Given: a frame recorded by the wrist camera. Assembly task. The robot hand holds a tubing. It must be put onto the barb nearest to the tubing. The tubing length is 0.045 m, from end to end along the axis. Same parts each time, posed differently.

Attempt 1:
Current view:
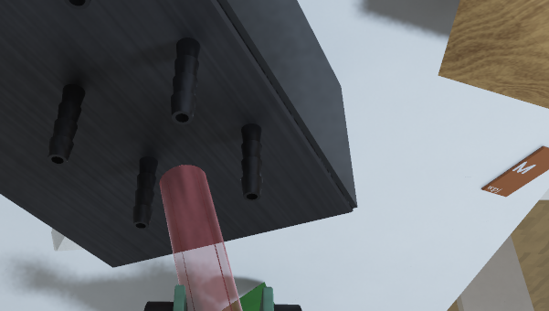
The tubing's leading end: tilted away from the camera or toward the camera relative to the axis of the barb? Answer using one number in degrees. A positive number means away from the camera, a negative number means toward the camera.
8

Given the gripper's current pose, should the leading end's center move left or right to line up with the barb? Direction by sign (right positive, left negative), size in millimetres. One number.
-1

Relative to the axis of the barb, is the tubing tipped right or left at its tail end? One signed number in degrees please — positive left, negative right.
-13
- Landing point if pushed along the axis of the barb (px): (187, 122)
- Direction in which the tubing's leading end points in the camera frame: [-0.23, -0.72, 0.65]

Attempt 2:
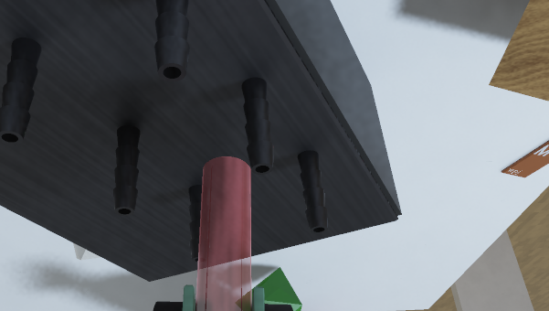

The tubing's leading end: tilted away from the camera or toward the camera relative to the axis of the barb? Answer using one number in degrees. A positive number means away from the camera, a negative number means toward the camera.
4

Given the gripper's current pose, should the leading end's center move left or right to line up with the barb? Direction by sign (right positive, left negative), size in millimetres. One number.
7

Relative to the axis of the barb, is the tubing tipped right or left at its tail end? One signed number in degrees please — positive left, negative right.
4
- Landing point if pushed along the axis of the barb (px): (226, 159)
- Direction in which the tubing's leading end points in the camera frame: [0.02, -0.81, 0.59]

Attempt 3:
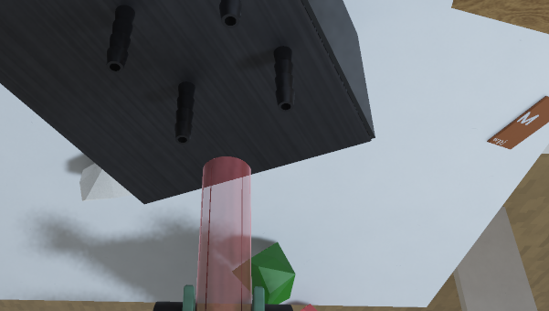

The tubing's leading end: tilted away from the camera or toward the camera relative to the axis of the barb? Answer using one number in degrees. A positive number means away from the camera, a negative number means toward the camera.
0

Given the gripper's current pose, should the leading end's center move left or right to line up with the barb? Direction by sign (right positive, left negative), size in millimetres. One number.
0

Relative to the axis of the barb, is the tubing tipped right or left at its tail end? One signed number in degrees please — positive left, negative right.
0
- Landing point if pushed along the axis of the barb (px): (230, 21)
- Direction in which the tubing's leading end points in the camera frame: [0.02, -0.81, 0.59]

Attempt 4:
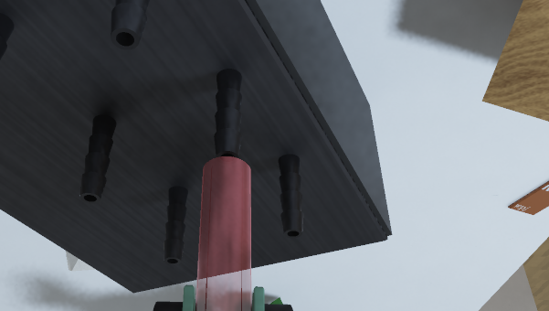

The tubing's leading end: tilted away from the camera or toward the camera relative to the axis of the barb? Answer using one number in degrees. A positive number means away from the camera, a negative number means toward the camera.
0

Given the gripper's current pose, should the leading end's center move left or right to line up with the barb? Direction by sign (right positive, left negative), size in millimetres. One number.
0

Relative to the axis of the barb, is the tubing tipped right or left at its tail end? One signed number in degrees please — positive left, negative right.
0
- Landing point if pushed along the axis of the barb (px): (227, 157)
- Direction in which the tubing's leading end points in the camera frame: [0.02, -0.81, 0.59]

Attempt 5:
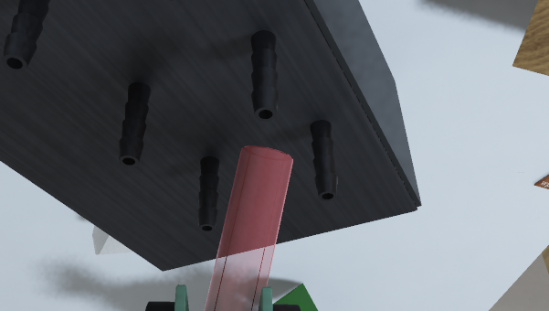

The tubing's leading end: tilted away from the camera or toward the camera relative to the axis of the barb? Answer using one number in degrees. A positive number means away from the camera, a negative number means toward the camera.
-23

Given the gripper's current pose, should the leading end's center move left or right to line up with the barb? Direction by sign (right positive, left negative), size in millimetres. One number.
0

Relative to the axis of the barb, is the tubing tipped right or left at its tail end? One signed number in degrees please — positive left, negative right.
14
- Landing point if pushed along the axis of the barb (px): (265, 90)
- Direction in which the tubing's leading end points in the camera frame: [0.22, -0.95, 0.20]

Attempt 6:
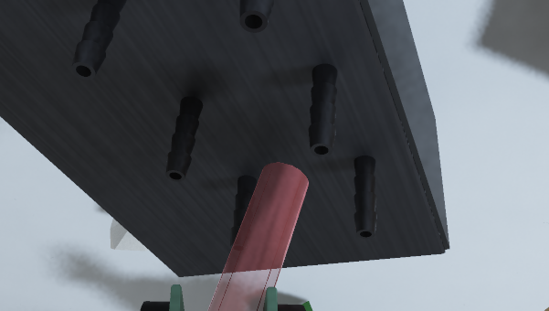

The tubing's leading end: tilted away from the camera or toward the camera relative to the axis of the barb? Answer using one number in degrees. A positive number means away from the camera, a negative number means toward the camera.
1

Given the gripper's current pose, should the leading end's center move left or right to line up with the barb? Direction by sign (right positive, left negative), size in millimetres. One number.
6

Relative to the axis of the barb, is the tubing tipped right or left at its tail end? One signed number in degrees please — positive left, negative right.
12
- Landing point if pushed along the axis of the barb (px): (288, 146)
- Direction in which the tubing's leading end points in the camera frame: [0.33, -0.76, 0.56]

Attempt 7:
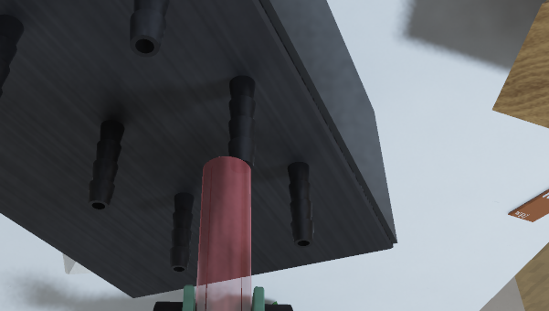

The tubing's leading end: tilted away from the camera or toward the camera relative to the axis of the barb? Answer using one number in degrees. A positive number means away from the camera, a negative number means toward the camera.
0

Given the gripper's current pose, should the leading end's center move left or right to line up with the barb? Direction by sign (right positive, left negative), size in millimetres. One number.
3

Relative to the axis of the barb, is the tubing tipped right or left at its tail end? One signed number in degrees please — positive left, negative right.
0
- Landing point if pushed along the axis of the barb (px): (226, 169)
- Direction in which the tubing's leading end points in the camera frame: [0.02, -0.81, 0.59]

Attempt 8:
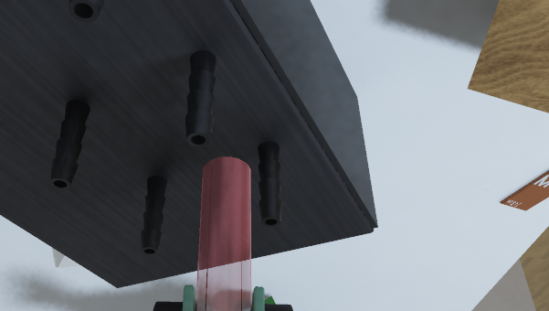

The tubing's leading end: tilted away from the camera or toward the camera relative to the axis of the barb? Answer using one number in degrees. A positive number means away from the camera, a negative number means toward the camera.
0

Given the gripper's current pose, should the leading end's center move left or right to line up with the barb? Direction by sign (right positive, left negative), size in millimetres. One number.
-6

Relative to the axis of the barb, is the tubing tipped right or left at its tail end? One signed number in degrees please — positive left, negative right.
0
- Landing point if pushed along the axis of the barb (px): (227, 155)
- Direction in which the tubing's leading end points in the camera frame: [0.02, -0.80, 0.59]
